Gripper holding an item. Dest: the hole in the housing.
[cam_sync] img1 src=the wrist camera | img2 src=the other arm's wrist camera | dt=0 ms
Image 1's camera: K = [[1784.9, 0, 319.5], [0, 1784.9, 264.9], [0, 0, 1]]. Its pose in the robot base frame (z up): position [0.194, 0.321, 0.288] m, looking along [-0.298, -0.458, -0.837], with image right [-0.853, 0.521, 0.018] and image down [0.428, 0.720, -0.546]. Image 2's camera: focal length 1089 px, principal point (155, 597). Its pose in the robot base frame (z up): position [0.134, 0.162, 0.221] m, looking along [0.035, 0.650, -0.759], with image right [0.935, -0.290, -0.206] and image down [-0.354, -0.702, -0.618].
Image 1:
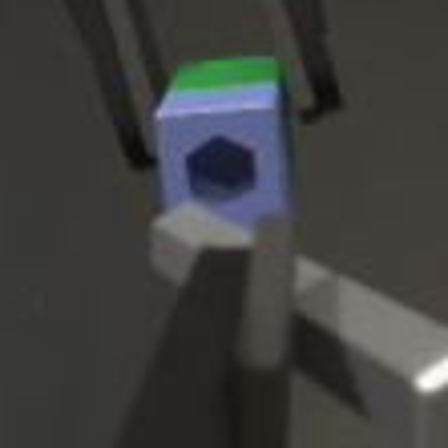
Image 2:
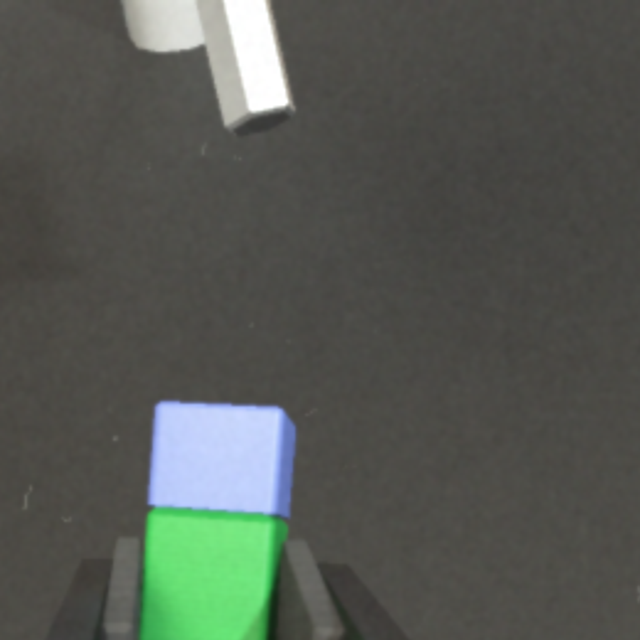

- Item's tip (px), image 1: (186, 242)
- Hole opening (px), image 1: (221, 172)
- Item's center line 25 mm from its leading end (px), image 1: (265, 289)
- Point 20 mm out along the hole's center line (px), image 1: (205, 232)
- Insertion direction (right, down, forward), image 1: [0.01, -0.29, 0.96]
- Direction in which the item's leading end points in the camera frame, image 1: [-0.27, -0.13, 0.95]
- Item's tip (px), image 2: (261, 123)
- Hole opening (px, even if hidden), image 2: (228, 413)
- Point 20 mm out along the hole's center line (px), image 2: (246, 187)
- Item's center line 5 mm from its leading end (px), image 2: (247, 66)
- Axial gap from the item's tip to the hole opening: 25.2 mm
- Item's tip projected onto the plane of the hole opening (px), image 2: (238, 412)
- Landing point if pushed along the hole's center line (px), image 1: (209, 165)
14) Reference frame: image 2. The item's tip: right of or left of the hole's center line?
Right
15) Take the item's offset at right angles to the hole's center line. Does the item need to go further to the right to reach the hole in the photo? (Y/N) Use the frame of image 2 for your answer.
N
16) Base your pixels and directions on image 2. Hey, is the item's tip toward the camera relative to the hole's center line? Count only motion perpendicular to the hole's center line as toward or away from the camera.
Yes
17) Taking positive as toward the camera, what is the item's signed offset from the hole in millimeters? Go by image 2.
+0.9 mm
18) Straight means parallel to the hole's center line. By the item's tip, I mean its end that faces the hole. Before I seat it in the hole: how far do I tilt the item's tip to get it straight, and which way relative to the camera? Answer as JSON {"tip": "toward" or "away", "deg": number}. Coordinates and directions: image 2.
{"tip": "toward", "deg": 5}
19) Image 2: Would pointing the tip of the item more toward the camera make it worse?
No
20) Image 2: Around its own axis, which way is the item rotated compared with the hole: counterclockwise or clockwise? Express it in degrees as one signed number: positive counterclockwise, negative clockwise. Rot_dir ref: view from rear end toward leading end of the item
-8
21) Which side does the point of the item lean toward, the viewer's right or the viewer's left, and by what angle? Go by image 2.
The viewer's right, 18°
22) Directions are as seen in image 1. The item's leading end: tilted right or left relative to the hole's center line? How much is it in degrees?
Left, 17°
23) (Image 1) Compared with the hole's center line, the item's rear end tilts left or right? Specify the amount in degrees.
Right, 17°
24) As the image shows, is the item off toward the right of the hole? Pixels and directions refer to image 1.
No
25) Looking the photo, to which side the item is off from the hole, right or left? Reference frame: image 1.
Left
